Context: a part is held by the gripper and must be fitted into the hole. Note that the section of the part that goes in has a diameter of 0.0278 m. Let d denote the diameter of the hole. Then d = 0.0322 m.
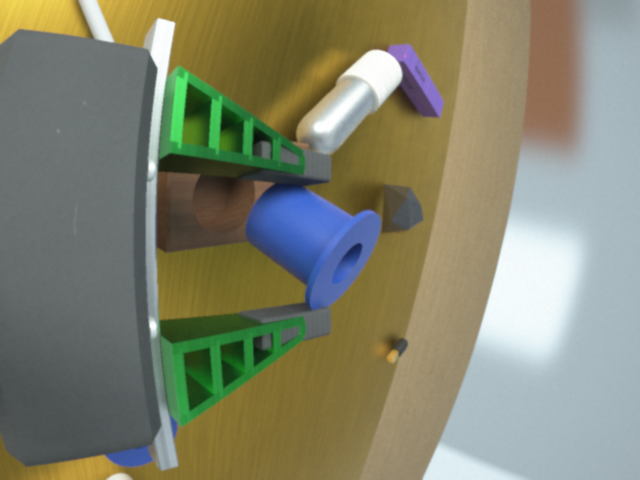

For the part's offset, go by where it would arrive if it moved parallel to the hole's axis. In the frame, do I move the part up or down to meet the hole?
up
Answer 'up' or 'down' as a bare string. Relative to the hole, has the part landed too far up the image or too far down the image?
down
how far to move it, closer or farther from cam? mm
closer, 1 mm
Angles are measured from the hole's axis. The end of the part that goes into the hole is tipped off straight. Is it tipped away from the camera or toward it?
toward
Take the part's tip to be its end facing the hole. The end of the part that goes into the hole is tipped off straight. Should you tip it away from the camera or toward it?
away
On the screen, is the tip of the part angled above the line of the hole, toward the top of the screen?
Yes
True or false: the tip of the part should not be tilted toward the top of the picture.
True
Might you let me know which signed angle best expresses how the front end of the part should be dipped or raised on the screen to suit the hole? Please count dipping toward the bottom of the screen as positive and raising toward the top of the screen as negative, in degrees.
+17°
